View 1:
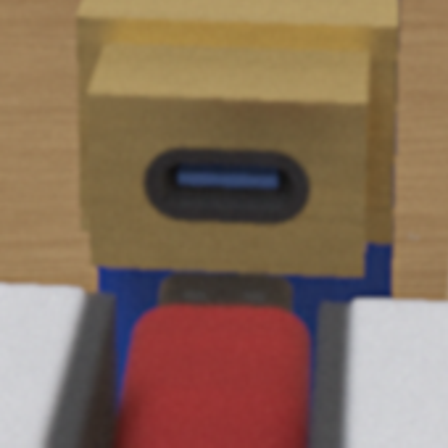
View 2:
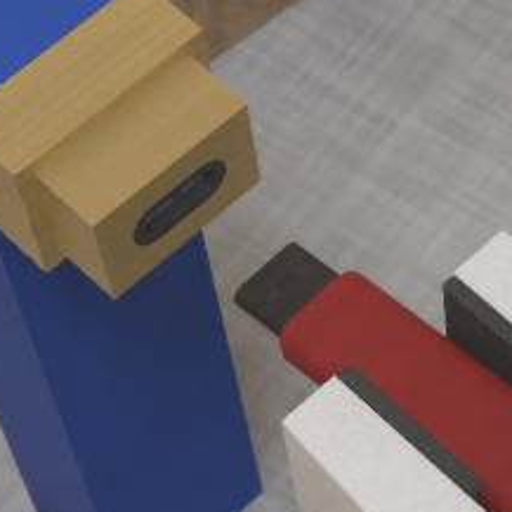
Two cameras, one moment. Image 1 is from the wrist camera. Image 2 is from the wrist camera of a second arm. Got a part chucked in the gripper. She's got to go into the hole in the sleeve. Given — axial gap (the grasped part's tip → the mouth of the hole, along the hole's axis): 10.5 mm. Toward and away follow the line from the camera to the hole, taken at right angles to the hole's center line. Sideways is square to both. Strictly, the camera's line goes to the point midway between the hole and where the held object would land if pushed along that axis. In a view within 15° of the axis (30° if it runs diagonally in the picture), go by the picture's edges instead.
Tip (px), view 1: [226, 290]
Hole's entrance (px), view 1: [226, 185]
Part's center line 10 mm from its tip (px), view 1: [218, 371]
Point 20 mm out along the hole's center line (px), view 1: [197, 356]
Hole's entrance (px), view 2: [180, 202]
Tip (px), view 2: [264, 272]
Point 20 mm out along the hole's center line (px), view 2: [327, 332]
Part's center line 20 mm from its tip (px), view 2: [420, 390]
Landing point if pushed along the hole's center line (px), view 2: [189, 205]
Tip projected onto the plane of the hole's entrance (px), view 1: [239, 207]
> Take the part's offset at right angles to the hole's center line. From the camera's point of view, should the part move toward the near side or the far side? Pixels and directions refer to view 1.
Toward the near side.
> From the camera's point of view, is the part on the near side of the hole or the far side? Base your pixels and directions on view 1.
The far side.
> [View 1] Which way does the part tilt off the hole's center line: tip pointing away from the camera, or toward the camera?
Away
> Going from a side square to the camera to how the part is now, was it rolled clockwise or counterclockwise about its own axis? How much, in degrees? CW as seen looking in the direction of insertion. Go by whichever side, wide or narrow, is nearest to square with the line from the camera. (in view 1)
Counterclockwise, 5°
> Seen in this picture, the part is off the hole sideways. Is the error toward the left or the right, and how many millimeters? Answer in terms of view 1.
Toward the right, 1.1 mm
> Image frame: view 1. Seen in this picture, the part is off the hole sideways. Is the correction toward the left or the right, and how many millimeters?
Toward the left, 1.1 mm
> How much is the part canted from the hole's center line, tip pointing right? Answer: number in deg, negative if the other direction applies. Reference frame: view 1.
-1
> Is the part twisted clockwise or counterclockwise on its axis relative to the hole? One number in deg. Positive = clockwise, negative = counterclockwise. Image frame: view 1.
0
